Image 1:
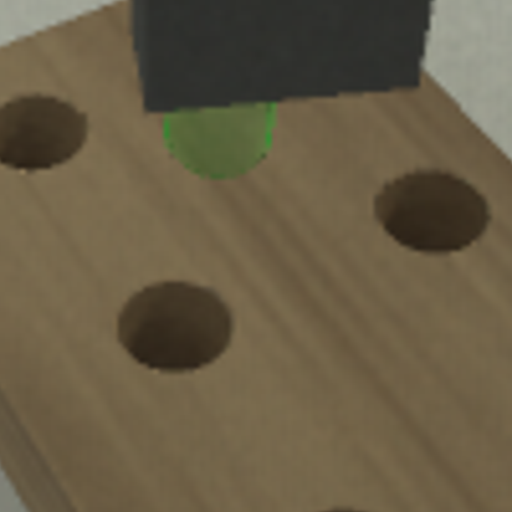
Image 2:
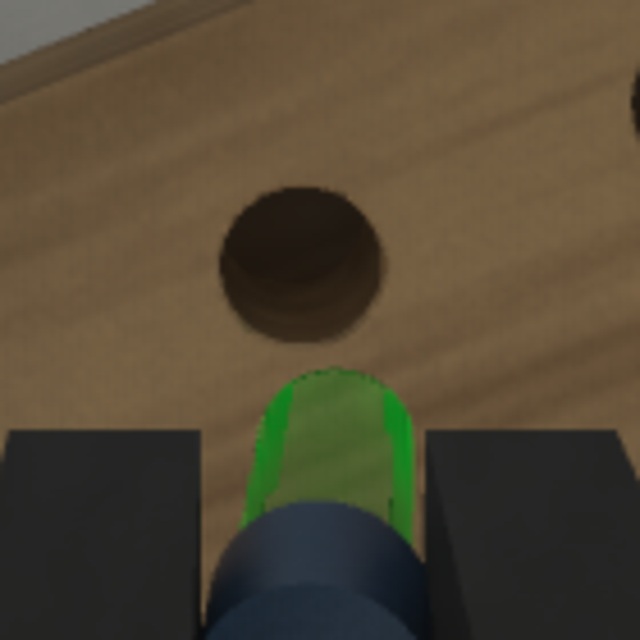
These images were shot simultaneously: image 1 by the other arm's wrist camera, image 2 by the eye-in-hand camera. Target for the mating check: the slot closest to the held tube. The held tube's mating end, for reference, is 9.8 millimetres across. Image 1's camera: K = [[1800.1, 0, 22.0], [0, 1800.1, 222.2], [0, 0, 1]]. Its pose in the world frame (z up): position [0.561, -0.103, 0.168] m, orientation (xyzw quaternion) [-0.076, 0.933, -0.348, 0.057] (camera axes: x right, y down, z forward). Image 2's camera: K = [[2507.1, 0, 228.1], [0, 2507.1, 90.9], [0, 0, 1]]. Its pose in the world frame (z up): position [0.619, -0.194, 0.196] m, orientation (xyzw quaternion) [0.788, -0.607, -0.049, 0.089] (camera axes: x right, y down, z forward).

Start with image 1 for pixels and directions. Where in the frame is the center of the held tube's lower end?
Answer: [217, 140]
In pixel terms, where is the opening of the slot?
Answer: [174, 323]
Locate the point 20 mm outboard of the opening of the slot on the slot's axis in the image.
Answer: [176, 193]
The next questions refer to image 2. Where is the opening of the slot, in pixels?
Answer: [301, 266]
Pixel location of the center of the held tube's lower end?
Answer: [336, 438]
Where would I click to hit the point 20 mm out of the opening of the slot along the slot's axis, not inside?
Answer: [319, 350]
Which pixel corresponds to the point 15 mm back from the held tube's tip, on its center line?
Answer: [328, 527]
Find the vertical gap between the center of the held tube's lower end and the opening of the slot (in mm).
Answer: 26
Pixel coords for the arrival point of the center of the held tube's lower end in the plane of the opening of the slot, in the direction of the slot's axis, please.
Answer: [310, 317]
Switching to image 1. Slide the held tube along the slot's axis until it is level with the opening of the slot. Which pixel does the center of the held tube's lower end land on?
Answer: [210, 315]
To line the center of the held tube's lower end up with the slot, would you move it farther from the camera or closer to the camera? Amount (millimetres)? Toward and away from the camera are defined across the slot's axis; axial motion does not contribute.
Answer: 1 mm closer
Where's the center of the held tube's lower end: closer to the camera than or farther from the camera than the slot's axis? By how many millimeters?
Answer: 1 mm farther
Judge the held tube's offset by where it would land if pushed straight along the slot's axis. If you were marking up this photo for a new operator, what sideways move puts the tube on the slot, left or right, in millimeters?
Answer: Left, 4 mm
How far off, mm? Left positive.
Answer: -4 mm
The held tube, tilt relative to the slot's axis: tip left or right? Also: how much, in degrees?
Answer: 1 degree left
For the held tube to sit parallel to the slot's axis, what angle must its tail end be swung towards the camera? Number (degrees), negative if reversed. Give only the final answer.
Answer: -6
